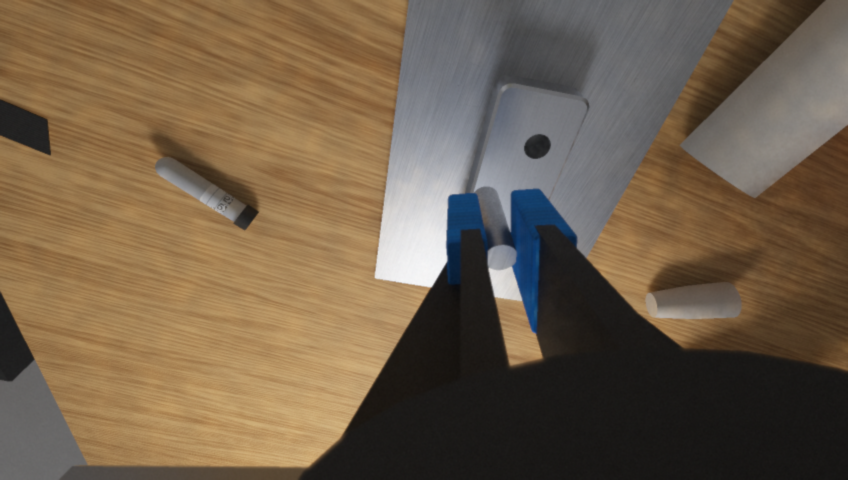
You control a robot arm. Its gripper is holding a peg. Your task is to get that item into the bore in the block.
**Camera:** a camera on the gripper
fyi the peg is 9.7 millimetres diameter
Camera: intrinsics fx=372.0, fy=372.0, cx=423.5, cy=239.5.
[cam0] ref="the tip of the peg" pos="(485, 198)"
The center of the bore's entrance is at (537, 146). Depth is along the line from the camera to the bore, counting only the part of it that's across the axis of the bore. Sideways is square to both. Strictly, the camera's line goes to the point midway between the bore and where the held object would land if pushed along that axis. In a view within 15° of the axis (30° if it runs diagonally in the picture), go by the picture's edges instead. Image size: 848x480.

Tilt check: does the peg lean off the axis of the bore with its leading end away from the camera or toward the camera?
toward
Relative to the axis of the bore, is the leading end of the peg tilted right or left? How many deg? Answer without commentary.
left, 3 degrees
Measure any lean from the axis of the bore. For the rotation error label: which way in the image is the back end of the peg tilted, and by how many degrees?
Right, 3°
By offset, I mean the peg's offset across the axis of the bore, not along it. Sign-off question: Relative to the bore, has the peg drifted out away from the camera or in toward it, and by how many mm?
Out away from the camera, 1.0 mm
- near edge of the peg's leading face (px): (481, 187)
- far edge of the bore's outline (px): (540, 158)
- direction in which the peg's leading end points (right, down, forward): [-0.01, -0.62, 0.79]
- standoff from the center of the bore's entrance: 23.2 mm
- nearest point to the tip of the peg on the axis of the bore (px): (550, 174)
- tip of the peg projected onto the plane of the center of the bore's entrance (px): (480, 169)
